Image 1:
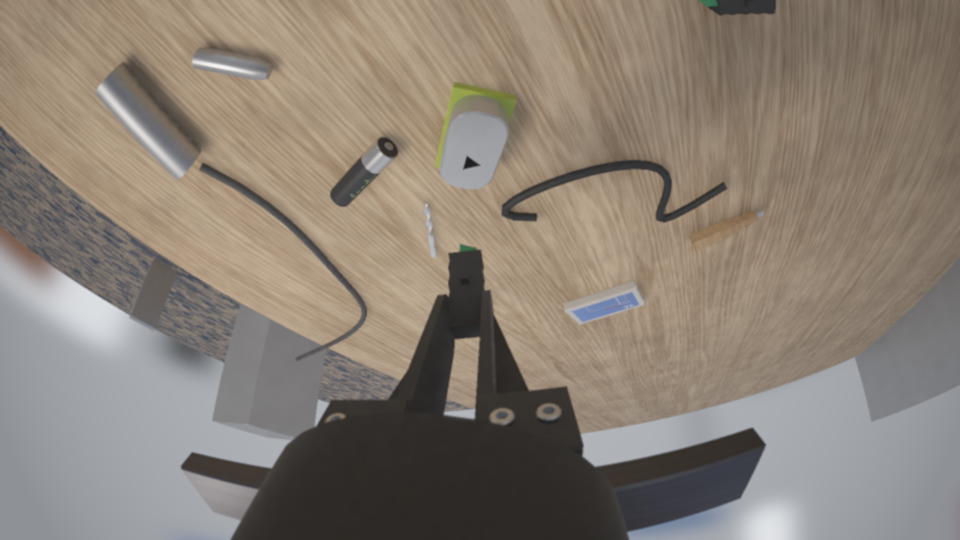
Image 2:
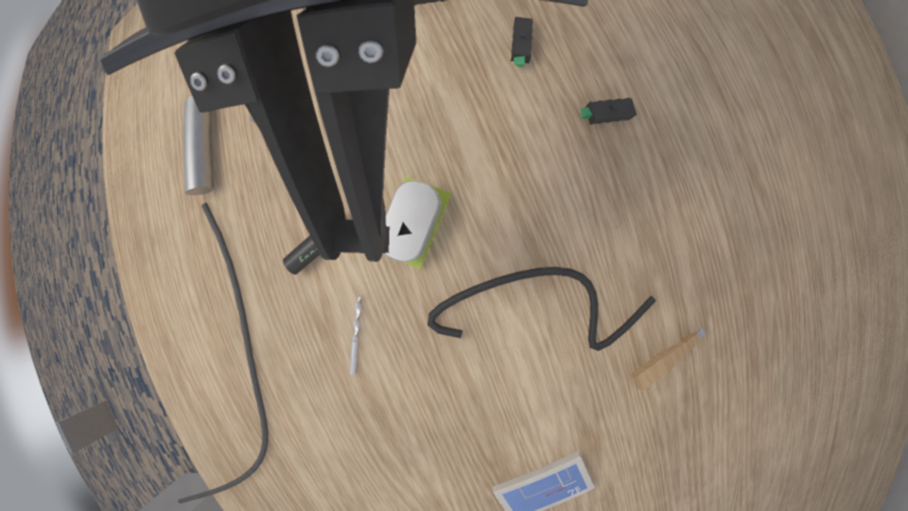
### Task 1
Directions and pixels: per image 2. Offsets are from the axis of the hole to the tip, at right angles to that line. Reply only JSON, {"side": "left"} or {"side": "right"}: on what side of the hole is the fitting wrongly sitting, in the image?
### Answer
{"side": "left"}

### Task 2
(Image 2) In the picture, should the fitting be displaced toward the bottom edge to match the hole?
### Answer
No

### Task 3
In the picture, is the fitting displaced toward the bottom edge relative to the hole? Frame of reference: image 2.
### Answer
Yes

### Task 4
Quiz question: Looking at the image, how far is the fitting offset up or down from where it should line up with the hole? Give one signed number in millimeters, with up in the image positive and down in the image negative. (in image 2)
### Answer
-5.0 mm

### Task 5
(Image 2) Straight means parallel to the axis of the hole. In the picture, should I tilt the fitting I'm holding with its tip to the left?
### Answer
No

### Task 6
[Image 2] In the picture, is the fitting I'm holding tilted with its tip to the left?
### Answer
Yes

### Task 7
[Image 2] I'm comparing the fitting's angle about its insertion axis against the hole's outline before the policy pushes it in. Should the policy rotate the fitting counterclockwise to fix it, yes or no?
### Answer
No.

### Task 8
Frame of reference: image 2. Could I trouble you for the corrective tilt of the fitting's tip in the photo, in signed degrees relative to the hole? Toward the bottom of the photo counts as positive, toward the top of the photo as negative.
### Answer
-2°
